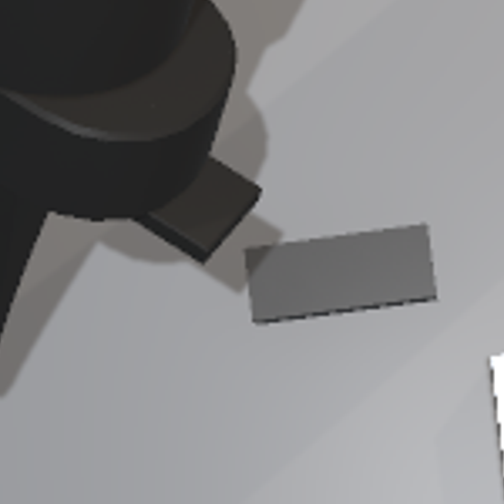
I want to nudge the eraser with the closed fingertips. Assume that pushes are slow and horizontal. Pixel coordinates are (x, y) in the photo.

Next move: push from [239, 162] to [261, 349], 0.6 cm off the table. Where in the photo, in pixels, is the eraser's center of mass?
[341, 274]

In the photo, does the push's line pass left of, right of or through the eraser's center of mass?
Left of it

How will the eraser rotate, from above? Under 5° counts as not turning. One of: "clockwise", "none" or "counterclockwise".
counterclockwise
